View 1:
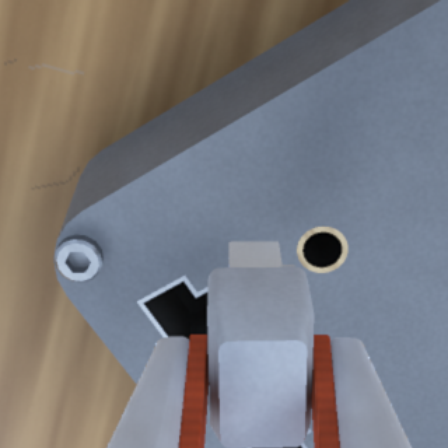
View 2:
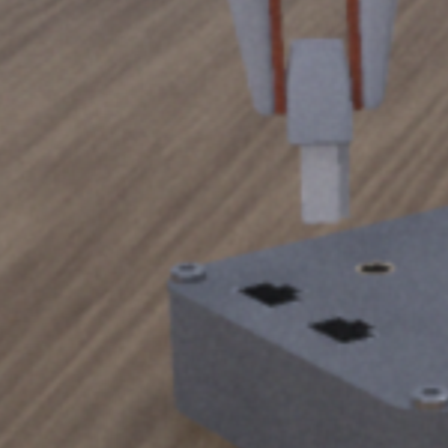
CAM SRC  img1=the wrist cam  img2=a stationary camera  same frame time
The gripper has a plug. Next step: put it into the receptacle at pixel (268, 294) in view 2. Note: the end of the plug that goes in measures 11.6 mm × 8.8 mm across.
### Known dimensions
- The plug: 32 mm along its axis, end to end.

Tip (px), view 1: x=253, y=281
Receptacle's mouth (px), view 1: x=185, y=322
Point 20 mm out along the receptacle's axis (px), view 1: x=178, y=397
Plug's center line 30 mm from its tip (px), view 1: x=262, y=387
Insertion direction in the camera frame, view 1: [-0.01, -0.54, 0.84]
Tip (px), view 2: x=320, y=216
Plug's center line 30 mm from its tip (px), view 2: x=317, y=55
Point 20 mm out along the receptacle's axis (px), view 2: x=264, y=190
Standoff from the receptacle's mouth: 10.6 mm
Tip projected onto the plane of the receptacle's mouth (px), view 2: x=321, y=270
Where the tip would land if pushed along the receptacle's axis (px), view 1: x=253, y=247
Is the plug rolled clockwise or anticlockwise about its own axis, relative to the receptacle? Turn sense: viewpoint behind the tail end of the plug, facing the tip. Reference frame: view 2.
Clockwise
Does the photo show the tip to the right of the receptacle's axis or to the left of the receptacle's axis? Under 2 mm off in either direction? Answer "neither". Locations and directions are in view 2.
Right
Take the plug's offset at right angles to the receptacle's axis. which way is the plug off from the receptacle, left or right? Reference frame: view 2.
right
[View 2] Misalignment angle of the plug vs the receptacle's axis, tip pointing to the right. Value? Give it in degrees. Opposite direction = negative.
-1
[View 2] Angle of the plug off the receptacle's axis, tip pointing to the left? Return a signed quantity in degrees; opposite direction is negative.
1
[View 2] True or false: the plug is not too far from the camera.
False
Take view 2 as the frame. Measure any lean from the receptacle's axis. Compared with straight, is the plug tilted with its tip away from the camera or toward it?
It's tilted with its tip toward the camera.
